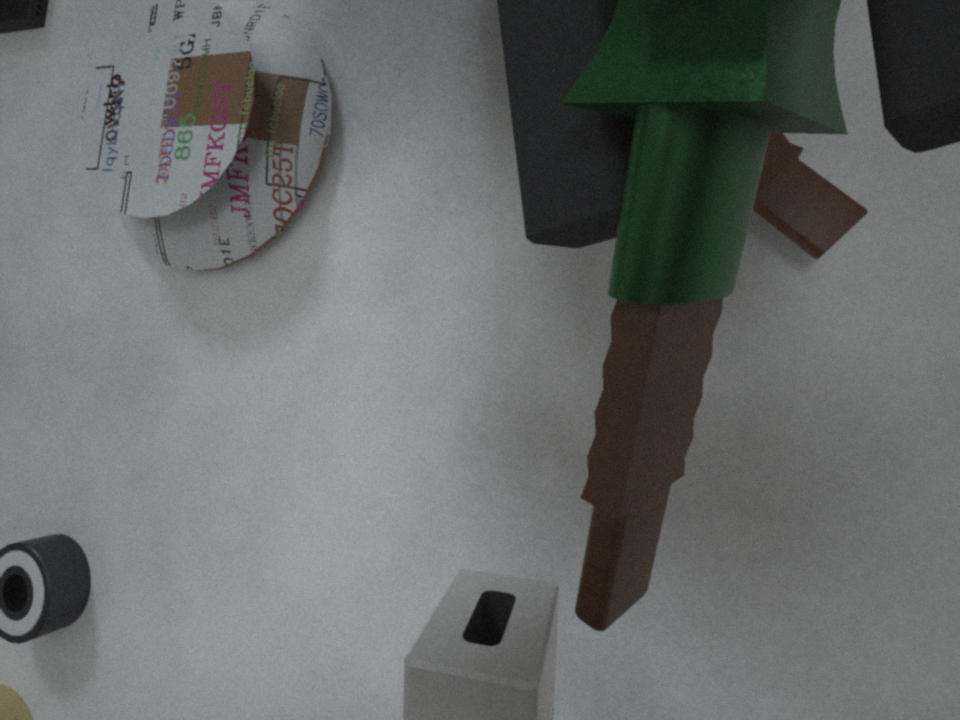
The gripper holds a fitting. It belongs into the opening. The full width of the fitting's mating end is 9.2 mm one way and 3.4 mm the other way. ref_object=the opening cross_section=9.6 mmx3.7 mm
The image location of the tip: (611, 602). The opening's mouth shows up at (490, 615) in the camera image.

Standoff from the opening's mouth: 1.8 mm
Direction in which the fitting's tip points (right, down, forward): [-0.09, 0.95, 0.31]
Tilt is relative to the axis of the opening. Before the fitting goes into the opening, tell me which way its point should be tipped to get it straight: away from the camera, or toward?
Toward
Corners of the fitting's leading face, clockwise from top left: (572, 613), (621, 574), (648, 591), (600, 634)
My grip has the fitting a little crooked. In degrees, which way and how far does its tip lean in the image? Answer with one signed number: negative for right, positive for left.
5°
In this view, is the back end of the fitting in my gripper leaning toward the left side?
No
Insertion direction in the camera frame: [-0.03, 0.99, 0.10]
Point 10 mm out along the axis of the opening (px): (493, 517)
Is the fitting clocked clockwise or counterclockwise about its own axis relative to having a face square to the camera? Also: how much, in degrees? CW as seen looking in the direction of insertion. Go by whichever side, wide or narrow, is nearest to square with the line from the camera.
Clockwise, 25°
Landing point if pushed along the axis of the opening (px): (610, 619)
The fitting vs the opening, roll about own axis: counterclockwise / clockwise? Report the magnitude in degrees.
Clockwise, 31°
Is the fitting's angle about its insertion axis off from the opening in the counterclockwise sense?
No.
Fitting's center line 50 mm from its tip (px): (726, 30)
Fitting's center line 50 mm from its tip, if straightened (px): (640, 70)
